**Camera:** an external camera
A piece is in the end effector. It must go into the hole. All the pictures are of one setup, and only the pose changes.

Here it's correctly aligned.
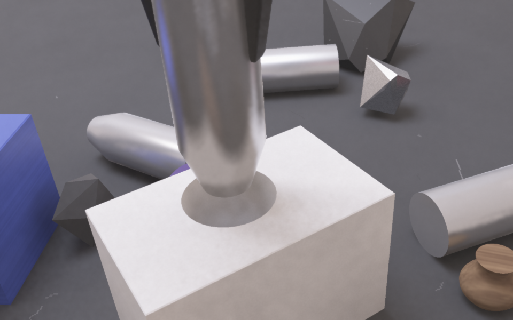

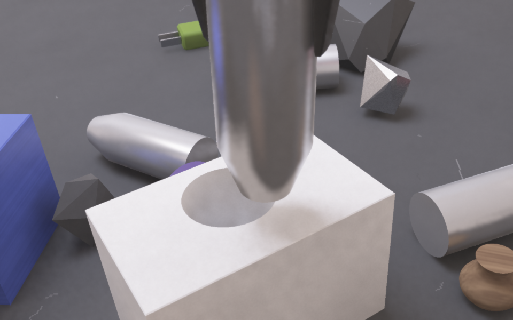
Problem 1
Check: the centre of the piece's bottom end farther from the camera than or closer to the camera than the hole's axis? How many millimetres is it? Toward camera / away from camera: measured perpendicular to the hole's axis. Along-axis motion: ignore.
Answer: 13.7 mm closer

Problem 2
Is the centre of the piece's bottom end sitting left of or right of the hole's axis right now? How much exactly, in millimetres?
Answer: 13.3 mm right

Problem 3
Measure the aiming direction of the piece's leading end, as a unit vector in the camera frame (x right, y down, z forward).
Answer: [0.02, 0.80, 0.60]

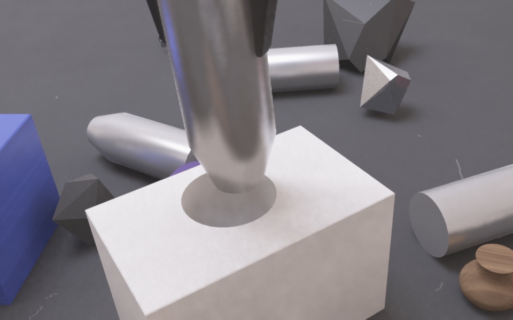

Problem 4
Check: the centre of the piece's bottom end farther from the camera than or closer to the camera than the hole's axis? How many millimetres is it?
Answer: 0.3 mm farther

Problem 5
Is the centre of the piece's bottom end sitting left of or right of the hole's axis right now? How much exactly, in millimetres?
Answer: 4.4 mm right

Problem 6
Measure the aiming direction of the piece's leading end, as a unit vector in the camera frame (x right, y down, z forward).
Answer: [0.12, 0.83, 0.55]

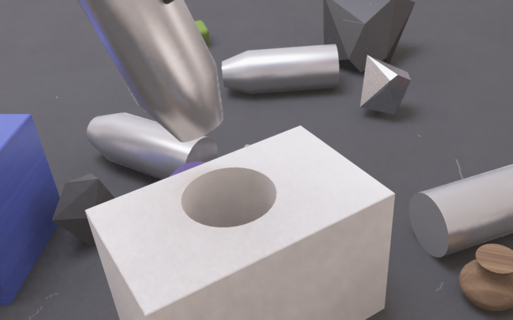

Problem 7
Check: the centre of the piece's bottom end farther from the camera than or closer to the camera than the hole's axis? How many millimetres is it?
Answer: 10.9 mm farther

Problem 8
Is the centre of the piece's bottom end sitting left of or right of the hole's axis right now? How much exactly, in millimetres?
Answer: 6.8 mm left

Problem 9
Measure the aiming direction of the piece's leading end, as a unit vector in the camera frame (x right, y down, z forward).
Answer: [0.42, 0.82, 0.38]

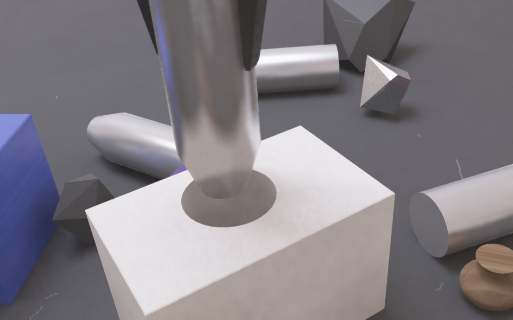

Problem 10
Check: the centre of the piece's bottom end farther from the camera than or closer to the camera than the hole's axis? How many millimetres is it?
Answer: 6.7 mm farther

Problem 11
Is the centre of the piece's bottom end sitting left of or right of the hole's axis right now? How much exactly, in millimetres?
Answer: 1.4 mm left

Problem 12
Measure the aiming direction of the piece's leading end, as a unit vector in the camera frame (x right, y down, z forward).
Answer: [0.07, 0.82, 0.57]

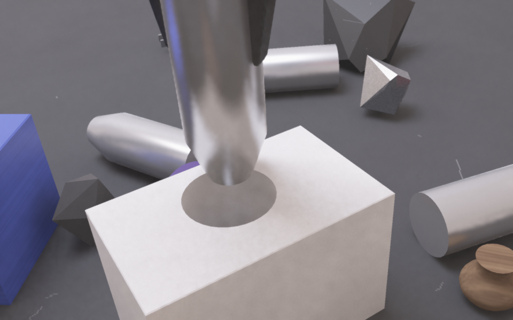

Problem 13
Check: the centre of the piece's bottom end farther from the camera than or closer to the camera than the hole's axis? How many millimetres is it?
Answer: 14.9 mm farther

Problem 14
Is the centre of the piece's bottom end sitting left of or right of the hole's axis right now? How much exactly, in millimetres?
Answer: 1.6 mm right

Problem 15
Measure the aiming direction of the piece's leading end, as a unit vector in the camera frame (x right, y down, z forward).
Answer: [0.06, 0.77, 0.63]

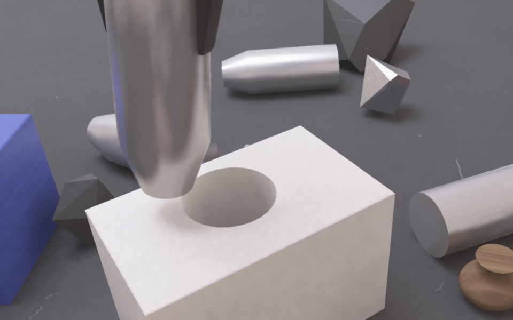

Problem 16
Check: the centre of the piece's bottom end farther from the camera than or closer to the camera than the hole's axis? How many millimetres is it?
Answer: 2.8 mm closer

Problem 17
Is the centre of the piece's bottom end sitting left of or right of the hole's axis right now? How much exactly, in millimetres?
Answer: 21.3 mm left

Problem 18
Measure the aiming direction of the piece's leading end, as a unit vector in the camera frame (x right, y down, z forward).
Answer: [-0.04, 0.86, 0.50]

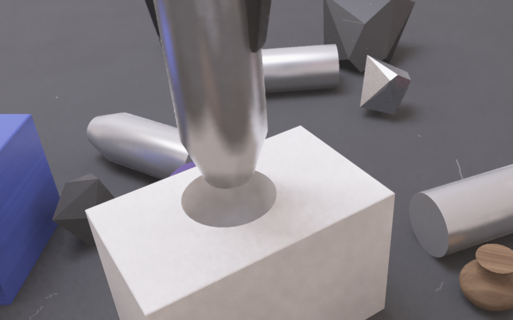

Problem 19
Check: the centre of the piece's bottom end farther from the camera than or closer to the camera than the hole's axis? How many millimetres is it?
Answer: 1.9 mm farther

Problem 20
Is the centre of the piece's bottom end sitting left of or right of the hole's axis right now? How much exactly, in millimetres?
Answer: 1.1 mm right

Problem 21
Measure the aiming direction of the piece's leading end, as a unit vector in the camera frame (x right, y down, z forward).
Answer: [0.08, 0.81, 0.58]
